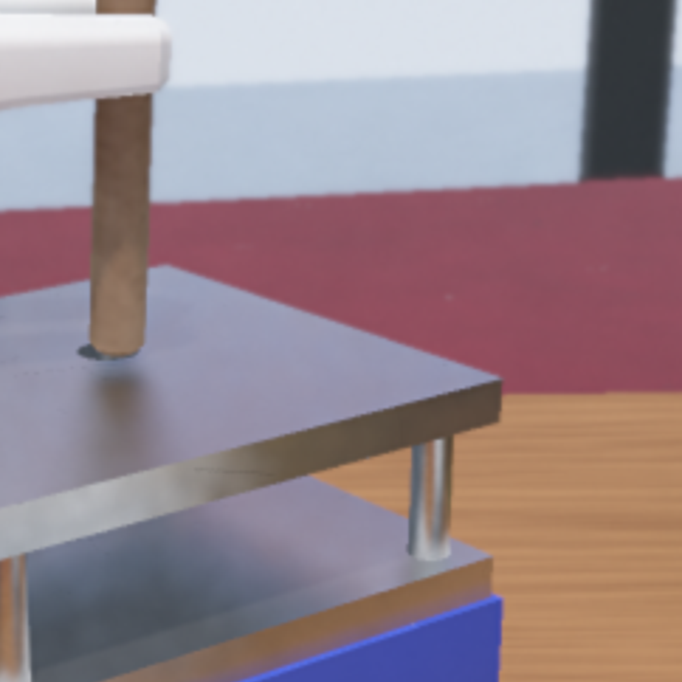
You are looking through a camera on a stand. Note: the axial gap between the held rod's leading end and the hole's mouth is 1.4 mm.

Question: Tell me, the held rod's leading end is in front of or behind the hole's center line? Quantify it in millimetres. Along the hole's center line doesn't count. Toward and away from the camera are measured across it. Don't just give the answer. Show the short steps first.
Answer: Bottom at x=117, y=347, hole at x=108, y=351
Gap along the axis ≈ 1.4 mm
Pushed straight in, it lands at x=117, y=358
Its miss has a component of 7.5 px toward the viewer
Scale that way ≈ 2.38 px/mm
Offset = 7.5 / 2.38 = 3.2 mm
=> in front, 3.2 mm

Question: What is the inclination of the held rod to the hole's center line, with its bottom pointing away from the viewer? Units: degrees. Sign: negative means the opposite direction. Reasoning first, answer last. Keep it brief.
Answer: If it were straight, the held rod would be seen about 73° from end-on
It's seen about 64° from end-on
Its tail end leans 73 - 64 = 9° toward the viewer, so its bottom points away from the viewer
=> +9

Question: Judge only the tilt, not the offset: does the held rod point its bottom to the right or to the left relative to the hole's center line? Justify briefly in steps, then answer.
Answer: Bottom at x=117, y=347
30 mm back along its center line: x=123, y=115
If it were straight, that would be at x=113, y=104
The difference has a component of 9.6 px to the right
At about 8.54 px/mm, that's 9.6 / 8.54 = 1.1 mm
Its tail end leans asin(1.1 / 30) = 2° that way, so its bottom points to the left
=> left

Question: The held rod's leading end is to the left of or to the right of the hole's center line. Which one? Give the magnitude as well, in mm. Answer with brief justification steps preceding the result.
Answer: Bottom at x=117, y=347, hole at x=108, y=351
Gap along the axis ≈ 1.4 mm
Pushed straight in, it lands at x=117, y=358
Its miss has a component of 9.1 px to the right
Scale that way ≈ 8.05 px/mm
Offset = 9.1 / 8.05 = 1.1 mm
=> right, 1.1 mm

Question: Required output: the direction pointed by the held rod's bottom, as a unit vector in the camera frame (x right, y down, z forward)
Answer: [-0.01, 0.88, 0.48]

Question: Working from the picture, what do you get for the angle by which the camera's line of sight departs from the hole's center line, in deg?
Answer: 73°

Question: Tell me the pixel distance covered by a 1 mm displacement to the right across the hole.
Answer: 8.0
